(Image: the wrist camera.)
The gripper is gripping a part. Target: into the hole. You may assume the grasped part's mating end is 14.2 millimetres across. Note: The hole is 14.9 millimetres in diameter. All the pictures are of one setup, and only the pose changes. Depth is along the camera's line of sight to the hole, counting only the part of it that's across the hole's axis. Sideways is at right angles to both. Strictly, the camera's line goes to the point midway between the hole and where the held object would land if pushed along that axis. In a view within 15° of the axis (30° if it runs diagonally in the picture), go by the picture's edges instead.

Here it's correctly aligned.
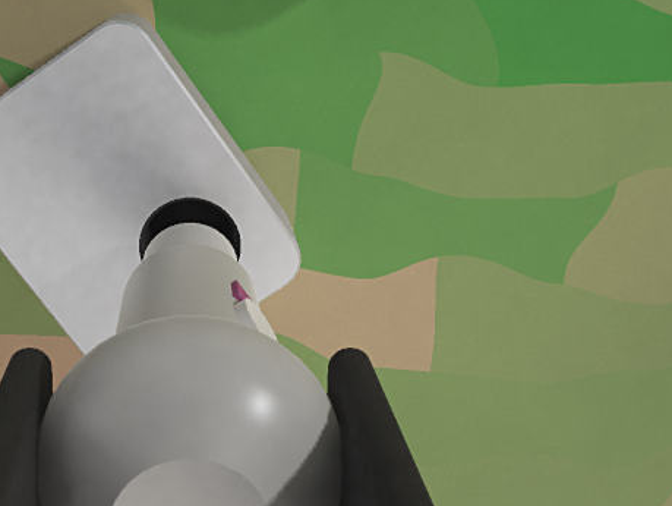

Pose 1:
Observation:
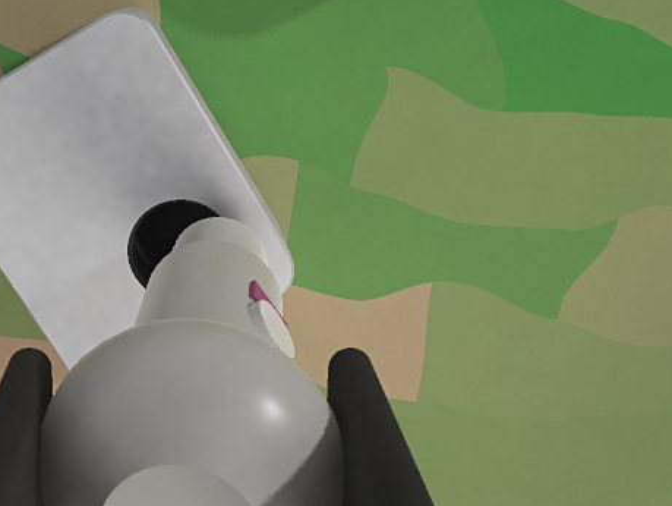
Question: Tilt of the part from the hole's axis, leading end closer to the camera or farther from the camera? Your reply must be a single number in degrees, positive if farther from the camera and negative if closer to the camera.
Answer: -4

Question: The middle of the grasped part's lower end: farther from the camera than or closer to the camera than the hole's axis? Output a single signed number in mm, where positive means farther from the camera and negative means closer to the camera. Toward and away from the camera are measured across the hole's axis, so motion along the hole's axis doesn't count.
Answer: 0.5

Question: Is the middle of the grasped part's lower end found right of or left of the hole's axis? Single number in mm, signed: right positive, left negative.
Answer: 5.8

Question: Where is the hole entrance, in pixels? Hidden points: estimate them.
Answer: [180, 251]

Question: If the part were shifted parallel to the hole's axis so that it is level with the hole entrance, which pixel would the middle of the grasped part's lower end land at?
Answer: [218, 252]

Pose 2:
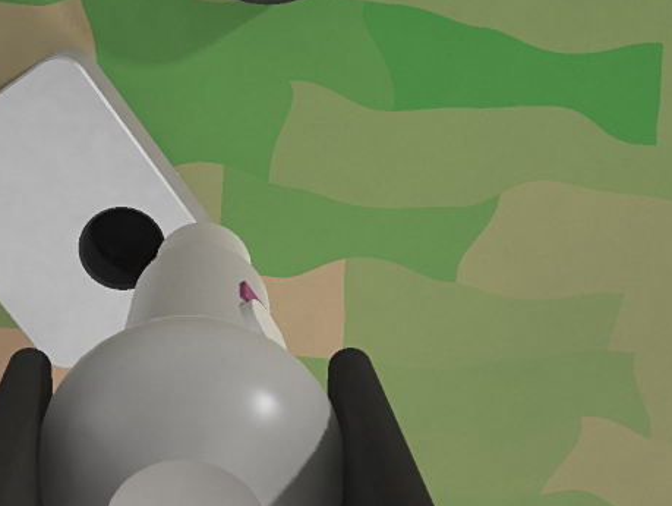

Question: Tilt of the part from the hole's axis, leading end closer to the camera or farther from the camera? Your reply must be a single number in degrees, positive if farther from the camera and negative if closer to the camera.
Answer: -1

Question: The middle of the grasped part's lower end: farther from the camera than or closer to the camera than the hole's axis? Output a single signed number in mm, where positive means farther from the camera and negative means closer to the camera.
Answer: -9.4

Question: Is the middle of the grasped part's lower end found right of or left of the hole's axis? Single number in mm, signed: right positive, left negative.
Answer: 13.6

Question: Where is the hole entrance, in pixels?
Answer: [122, 248]

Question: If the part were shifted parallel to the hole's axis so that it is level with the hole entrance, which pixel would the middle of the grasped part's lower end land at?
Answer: [200, 207]

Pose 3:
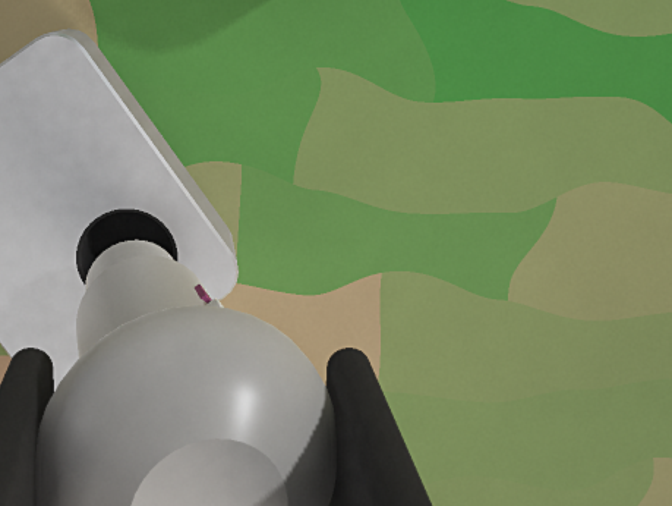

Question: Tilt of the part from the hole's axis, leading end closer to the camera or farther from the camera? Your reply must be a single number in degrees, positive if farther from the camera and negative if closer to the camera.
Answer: 3

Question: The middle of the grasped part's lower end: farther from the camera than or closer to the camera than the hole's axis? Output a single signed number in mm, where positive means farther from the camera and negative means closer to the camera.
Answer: 0.8

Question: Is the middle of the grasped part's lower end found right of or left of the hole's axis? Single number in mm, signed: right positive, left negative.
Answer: 1.7

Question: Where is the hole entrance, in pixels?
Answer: [127, 258]

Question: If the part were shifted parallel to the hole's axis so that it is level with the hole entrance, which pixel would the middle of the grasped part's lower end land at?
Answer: [136, 265]

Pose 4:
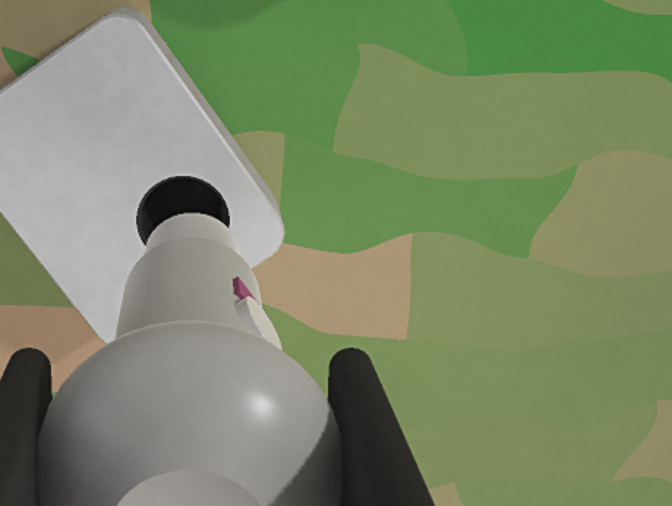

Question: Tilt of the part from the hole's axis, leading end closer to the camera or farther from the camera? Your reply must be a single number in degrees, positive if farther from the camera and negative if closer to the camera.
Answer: -3

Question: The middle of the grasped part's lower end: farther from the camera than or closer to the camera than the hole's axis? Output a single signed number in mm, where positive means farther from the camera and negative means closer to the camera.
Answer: -1.7

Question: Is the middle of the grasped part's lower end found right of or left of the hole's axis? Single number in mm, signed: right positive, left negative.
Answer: 1.5

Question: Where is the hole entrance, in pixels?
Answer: [183, 220]

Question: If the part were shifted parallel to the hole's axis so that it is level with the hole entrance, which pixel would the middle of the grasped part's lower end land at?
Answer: [191, 211]

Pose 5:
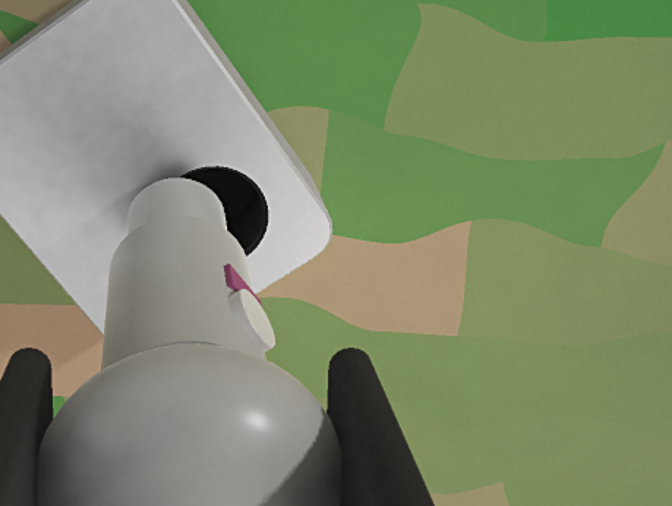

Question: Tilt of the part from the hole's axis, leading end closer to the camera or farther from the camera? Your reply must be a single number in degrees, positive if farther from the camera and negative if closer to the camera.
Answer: -7

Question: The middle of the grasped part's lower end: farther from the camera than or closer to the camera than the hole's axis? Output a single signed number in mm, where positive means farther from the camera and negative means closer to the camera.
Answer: -0.8

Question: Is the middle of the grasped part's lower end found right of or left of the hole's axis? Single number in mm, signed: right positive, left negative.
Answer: -5.5

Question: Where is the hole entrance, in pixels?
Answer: [213, 217]

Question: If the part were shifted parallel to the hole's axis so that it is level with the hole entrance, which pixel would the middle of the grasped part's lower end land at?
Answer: [175, 215]

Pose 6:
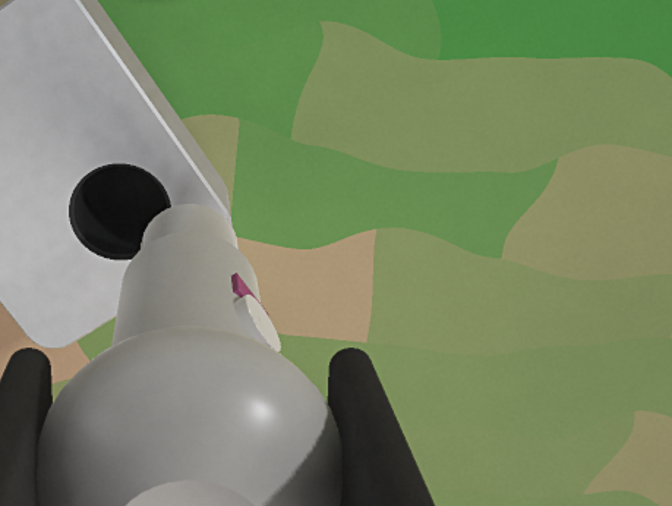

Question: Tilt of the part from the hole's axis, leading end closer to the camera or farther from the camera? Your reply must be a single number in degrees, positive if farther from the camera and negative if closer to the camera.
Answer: -3

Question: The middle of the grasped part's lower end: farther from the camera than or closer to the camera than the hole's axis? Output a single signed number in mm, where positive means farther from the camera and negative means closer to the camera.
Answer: 0.7

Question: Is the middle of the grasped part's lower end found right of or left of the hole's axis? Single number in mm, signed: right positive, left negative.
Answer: 11.1

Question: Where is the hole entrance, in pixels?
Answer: [120, 212]

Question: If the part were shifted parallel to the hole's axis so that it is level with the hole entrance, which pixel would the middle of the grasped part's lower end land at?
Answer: [189, 224]

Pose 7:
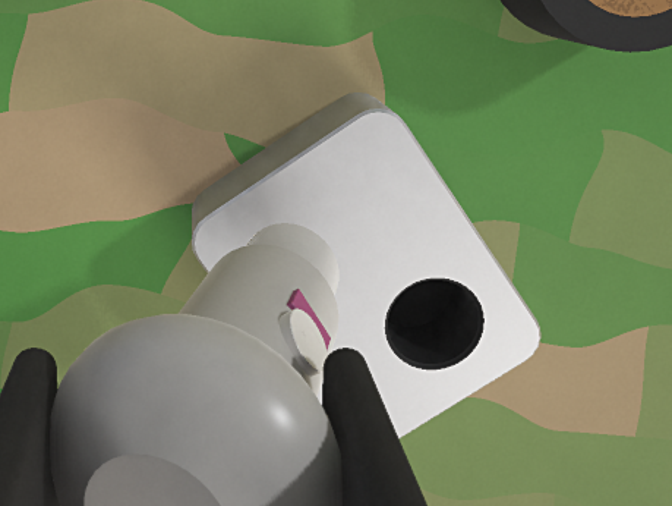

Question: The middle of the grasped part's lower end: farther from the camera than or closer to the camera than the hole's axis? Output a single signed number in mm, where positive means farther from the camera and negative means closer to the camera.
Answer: -24.5

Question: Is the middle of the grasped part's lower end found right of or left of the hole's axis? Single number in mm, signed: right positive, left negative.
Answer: -15.6

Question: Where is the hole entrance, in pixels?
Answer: [434, 324]

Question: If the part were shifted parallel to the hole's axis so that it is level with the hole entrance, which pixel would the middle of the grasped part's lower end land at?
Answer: [281, 240]
